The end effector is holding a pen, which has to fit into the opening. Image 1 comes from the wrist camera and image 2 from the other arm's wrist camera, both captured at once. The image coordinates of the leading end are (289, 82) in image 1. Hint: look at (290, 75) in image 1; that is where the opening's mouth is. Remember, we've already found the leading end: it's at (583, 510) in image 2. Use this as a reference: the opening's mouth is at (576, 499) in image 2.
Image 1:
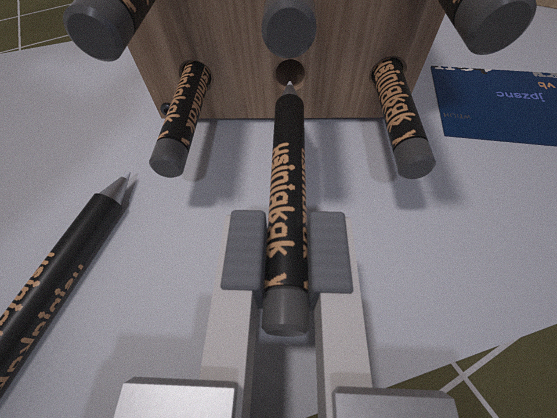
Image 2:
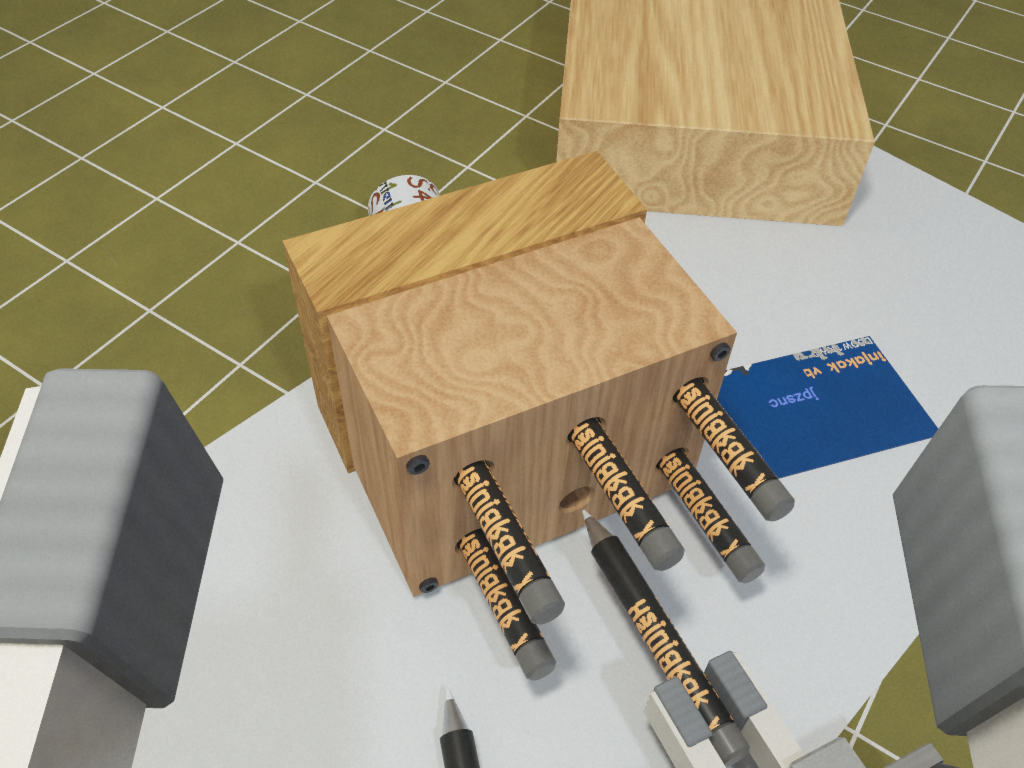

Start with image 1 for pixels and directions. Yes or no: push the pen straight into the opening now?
Yes. It's lined up and straight, so slide it straight in.
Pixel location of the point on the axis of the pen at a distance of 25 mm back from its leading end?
(289, 126)
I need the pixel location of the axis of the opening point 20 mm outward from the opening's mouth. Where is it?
(289, 107)
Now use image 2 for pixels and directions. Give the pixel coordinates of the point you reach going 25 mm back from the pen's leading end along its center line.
(620, 571)
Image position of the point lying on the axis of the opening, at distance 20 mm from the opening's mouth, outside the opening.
(605, 546)
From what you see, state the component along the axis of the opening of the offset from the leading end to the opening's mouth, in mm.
4.8
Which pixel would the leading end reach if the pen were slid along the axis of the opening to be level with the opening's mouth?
(576, 499)
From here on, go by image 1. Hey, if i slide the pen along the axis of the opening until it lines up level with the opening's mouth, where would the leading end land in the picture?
(290, 75)
